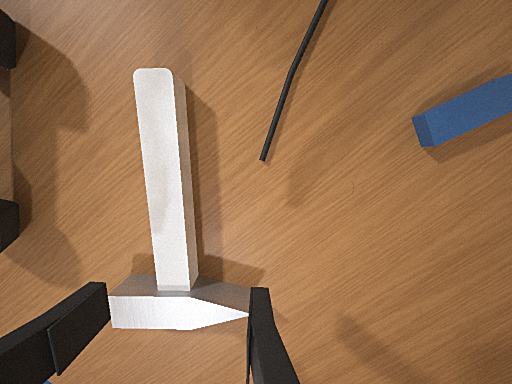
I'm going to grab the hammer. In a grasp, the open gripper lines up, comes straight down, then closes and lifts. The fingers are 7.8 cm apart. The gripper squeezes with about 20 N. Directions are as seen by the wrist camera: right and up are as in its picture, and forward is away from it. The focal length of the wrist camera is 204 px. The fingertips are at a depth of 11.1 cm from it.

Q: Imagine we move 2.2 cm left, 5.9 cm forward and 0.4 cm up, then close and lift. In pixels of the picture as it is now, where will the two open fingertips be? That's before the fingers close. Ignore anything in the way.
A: (133, 258) and (225, 261)

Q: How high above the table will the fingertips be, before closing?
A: 0.5 cm

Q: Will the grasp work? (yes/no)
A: yes

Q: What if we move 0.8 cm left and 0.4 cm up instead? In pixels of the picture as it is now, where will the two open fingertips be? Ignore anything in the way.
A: (94, 292) and (235, 297)

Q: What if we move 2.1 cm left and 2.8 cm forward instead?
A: (107, 279) and (220, 282)

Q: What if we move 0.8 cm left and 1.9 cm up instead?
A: (95, 266) and (236, 270)

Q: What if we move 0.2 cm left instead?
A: (105, 300) and (247, 305)

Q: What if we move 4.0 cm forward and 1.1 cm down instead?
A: (147, 287) and (252, 290)

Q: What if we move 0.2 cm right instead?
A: (112, 300) and (254, 305)

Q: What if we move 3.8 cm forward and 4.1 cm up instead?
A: (146, 217) and (251, 219)
